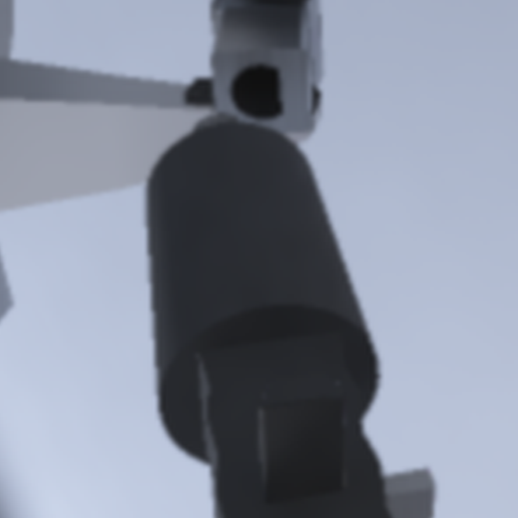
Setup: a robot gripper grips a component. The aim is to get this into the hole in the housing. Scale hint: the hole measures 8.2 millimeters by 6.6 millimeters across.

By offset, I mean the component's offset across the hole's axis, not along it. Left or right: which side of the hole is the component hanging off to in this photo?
left
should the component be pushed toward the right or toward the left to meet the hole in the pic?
toward the right
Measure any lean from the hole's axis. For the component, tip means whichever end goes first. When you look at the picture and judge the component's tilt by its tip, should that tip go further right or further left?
The tip should go further right.
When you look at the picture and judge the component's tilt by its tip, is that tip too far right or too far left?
The tip is too far left.
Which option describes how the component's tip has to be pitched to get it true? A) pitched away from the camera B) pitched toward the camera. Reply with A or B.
B
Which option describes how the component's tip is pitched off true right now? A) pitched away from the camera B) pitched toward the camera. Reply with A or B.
A
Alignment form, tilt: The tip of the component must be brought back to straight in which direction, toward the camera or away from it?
The tip must be brought back 2.6° toward the camera.
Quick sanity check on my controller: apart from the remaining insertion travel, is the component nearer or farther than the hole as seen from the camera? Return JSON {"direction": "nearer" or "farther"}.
{"direction": "farther"}
